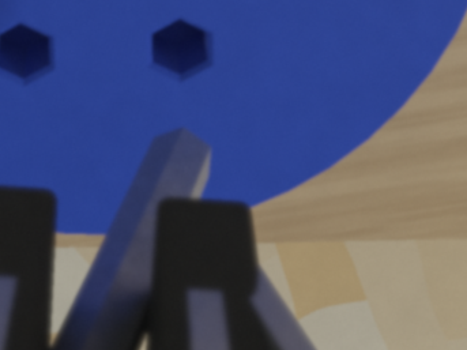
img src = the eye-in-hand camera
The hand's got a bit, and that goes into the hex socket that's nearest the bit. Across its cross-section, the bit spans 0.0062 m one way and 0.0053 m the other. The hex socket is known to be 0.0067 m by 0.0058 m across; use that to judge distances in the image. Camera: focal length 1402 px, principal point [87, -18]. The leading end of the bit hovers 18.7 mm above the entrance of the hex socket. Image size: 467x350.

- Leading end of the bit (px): [182, 154]
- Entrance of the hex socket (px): [179, 49]
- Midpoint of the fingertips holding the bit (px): [101, 299]
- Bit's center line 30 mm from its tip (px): [98, 344]
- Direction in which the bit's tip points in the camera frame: [0.26, -0.35, 0.90]
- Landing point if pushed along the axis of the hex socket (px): [173, 57]
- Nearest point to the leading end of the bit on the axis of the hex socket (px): [189, 145]
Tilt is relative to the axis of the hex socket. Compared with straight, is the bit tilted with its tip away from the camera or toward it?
It's tilted with its tip away from the camera.
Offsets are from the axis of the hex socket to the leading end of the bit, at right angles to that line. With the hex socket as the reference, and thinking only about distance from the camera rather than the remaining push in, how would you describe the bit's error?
Further from the camera than the target
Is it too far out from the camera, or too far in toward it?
Too far out from the camera, 0.9 mm.
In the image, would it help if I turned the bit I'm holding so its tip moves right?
No
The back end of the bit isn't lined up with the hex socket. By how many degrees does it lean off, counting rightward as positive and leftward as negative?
-14°
